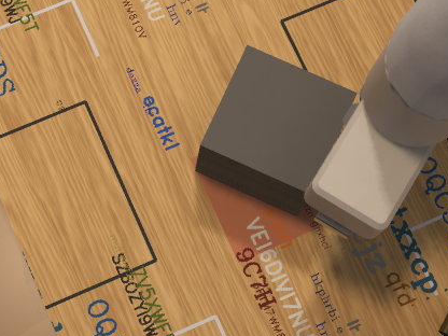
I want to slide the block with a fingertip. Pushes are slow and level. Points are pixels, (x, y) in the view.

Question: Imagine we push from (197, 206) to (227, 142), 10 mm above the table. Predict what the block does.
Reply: It slides, and turns clockwise by about 20° (seen from above).

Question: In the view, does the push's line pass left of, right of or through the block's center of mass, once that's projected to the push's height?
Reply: Left of it

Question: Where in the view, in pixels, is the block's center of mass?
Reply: (272, 133)
